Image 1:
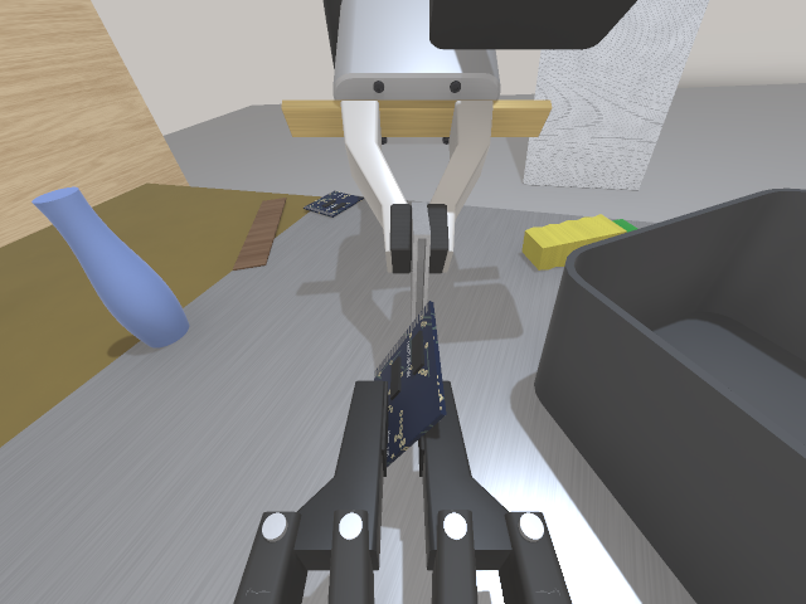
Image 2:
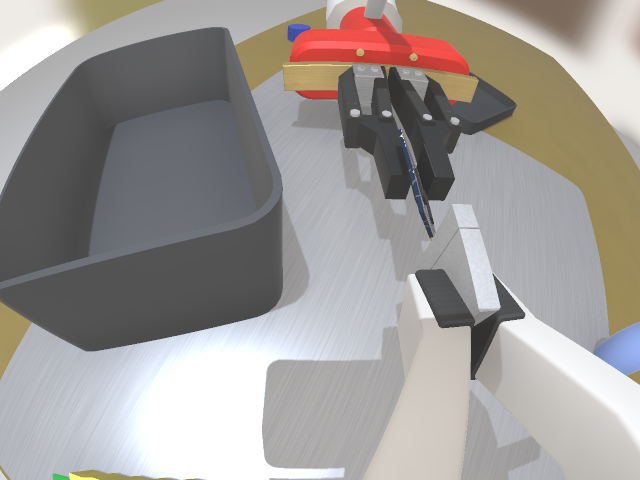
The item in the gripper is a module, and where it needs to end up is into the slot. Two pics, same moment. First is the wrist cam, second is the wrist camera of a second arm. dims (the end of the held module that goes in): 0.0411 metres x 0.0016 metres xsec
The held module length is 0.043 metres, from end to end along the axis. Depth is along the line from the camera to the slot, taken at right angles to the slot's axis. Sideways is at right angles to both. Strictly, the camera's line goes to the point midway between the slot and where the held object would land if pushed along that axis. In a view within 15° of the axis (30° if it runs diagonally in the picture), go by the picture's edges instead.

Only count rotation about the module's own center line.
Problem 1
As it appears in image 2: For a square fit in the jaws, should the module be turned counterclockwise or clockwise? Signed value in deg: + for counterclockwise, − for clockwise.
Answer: -29
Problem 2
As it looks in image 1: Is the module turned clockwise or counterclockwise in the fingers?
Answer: clockwise
